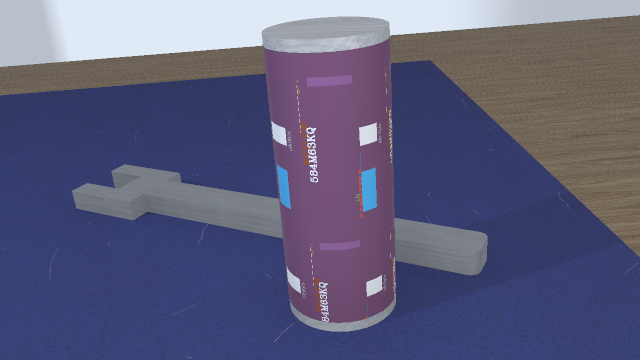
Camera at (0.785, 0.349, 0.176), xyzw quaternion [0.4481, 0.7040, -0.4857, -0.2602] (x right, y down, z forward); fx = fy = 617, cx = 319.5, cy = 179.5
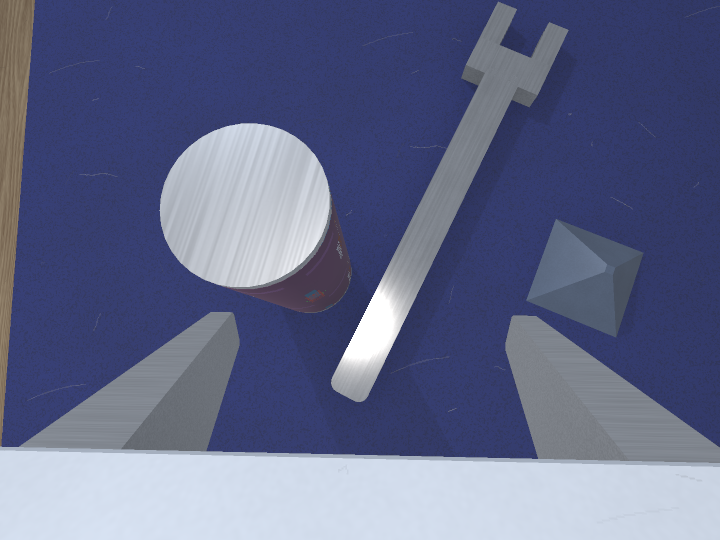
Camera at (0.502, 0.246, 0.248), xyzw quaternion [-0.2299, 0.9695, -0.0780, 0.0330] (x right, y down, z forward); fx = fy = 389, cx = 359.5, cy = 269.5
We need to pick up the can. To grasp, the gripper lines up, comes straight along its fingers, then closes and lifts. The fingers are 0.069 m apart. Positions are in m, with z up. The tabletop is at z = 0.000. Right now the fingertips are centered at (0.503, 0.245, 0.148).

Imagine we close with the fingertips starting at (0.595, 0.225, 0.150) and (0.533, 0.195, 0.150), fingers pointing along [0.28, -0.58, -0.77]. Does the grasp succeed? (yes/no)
no
